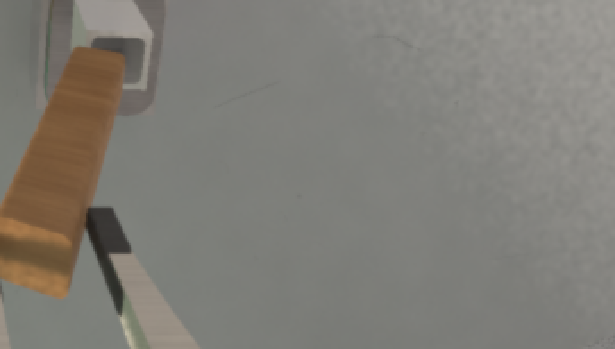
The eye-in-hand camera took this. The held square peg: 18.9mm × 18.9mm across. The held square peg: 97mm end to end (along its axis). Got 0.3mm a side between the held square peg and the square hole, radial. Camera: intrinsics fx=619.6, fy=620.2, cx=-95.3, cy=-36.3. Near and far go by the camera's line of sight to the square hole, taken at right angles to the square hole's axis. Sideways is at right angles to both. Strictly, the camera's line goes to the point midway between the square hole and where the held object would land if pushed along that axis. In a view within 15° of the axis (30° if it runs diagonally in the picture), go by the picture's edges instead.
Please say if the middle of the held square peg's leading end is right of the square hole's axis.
no

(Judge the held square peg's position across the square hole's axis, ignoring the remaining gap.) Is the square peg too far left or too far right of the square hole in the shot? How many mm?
Left, 8 mm

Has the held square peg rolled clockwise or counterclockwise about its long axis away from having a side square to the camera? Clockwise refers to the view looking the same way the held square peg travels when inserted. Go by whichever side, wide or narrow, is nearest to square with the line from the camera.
counterclockwise

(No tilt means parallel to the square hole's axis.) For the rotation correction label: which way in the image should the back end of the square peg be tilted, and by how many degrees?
Right, 17°

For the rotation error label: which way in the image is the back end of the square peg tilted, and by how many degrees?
Left, 17°

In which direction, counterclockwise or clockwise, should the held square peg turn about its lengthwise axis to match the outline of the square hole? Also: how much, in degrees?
0°

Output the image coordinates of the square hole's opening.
[116, 60]

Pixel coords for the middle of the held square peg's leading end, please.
[96, 72]

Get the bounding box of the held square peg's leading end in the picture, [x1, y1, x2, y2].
[69, 44, 126, 100]

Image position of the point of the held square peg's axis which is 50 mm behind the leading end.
[69, 147]

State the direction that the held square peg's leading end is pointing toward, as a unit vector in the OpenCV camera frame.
[0.43, -0.31, 0.85]

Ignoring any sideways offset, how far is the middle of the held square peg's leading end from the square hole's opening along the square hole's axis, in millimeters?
6 mm

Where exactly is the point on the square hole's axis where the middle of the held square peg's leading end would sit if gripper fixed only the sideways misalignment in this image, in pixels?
[119, 68]

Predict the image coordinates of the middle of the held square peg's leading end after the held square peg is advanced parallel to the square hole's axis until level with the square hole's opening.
[94, 64]
